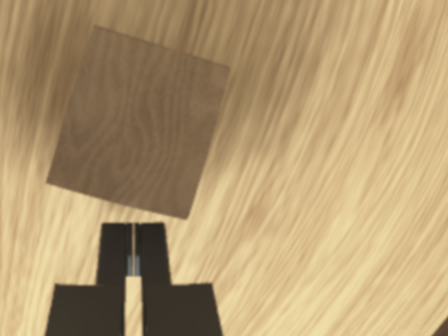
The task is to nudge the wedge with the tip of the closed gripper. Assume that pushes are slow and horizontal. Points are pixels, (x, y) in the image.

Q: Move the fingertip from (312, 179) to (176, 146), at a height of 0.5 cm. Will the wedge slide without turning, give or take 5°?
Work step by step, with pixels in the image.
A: In the image, it goes mostly left.
The center of mass is at (134, 135).
The push's line passes through the center of mass.
Pushing left, through the center of mass, slides it with almost no turn.
Answer: Yes.
